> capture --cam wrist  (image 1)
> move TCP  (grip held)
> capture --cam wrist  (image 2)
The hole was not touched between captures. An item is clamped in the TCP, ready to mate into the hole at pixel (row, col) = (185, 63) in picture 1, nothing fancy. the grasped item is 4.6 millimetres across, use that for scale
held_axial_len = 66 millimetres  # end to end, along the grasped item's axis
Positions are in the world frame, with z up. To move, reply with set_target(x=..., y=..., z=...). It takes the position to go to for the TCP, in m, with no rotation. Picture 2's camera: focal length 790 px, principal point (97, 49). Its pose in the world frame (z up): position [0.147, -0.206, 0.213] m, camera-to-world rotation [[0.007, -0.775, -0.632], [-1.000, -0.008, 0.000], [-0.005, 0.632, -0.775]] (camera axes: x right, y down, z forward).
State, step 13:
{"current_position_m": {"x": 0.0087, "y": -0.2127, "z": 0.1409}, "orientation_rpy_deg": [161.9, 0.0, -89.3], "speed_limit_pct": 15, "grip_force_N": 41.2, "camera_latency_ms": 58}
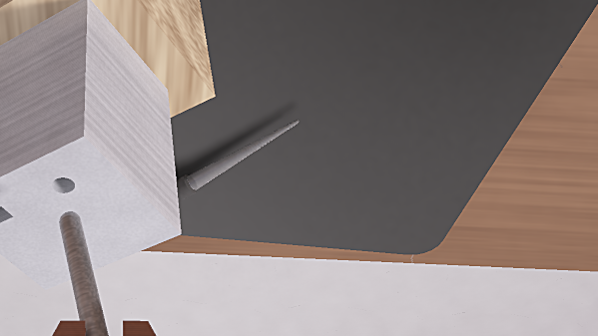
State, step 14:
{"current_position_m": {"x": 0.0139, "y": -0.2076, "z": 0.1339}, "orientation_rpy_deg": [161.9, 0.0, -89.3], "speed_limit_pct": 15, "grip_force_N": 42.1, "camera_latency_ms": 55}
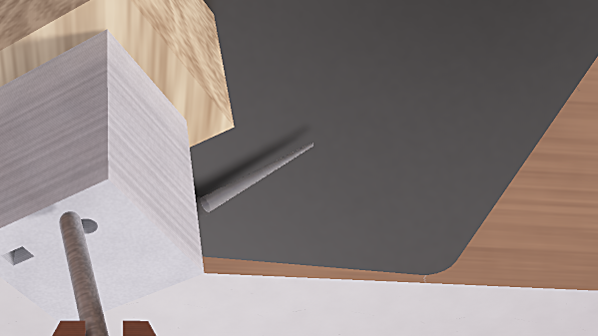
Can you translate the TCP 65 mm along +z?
set_target(x=0.0139, y=-0.2076, z=0.1989)
